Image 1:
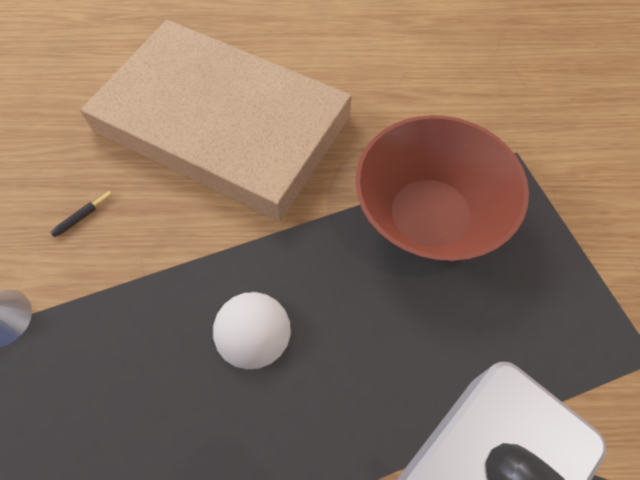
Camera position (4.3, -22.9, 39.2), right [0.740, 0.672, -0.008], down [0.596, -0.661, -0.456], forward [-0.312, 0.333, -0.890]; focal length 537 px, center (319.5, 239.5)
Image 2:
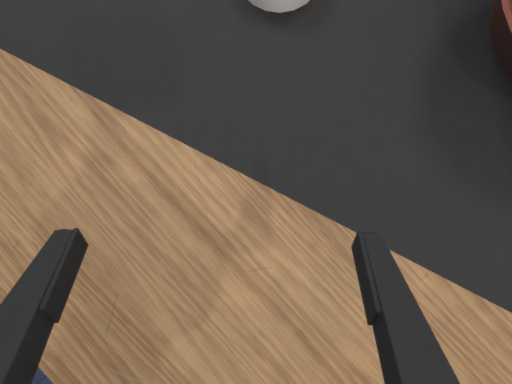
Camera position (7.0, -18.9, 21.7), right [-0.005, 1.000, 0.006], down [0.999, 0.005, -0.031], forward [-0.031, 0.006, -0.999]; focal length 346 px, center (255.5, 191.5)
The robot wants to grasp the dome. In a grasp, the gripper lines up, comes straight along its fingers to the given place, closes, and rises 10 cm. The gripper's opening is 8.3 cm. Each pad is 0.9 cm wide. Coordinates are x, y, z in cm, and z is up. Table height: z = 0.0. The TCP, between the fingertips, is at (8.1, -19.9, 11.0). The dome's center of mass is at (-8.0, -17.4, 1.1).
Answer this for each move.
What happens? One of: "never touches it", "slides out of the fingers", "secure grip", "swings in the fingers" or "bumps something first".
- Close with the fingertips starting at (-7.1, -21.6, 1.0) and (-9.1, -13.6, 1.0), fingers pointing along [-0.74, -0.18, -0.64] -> secure grip
